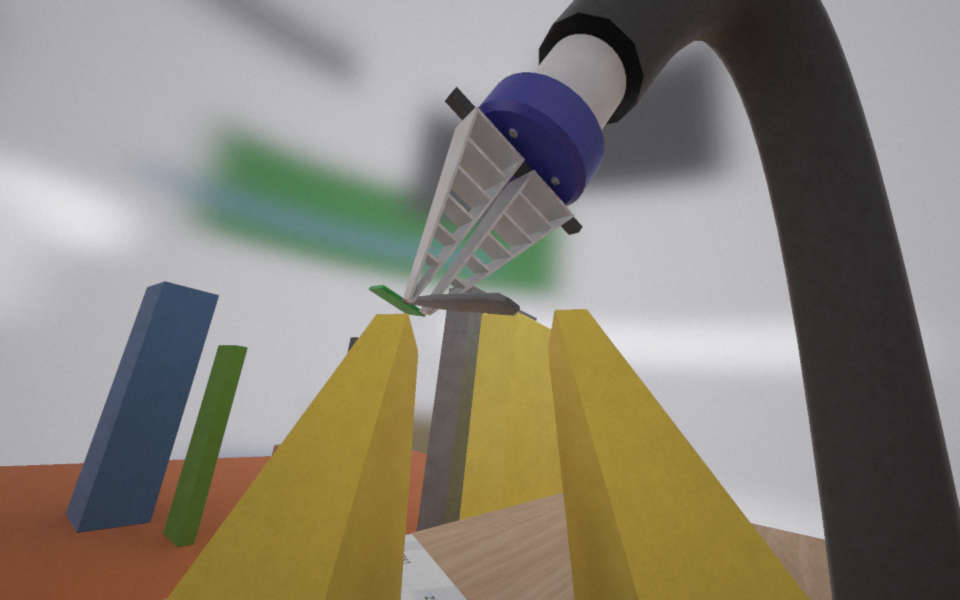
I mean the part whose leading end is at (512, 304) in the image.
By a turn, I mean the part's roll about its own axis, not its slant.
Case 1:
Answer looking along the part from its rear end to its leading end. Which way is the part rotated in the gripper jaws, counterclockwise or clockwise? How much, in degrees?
clockwise, 4.3°
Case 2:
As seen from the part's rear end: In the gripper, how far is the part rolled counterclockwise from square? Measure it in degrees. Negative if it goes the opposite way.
-4.3
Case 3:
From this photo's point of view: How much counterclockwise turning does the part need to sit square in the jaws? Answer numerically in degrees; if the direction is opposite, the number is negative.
-4.3
